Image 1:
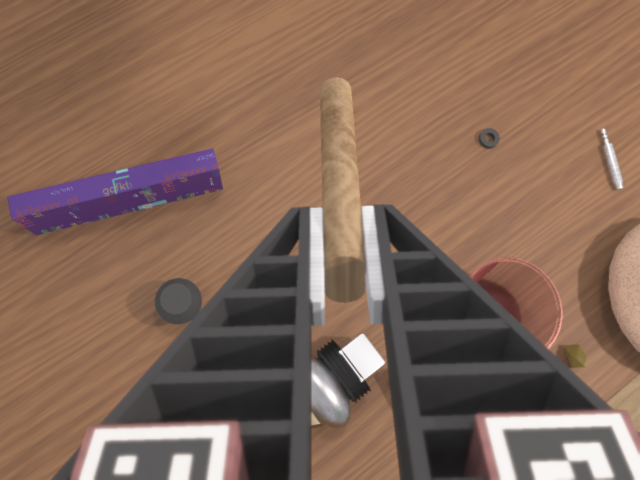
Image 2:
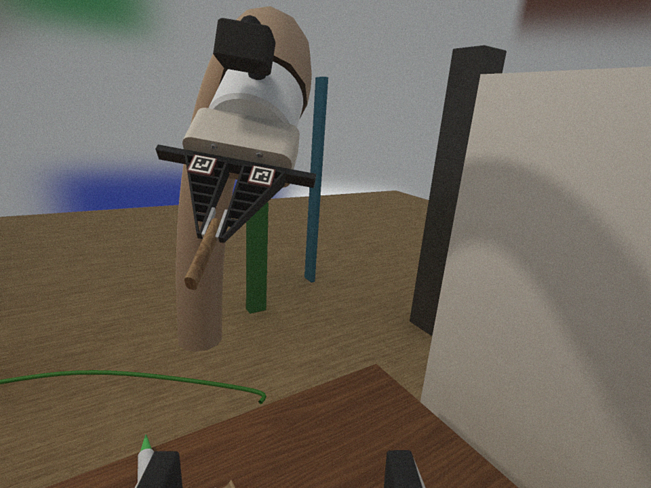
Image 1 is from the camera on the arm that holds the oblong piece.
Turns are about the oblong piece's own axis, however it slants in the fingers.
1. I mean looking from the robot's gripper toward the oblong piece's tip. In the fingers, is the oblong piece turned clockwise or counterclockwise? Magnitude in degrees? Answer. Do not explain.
0°

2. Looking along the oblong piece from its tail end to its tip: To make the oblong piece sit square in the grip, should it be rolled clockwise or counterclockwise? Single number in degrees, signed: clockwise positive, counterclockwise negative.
0
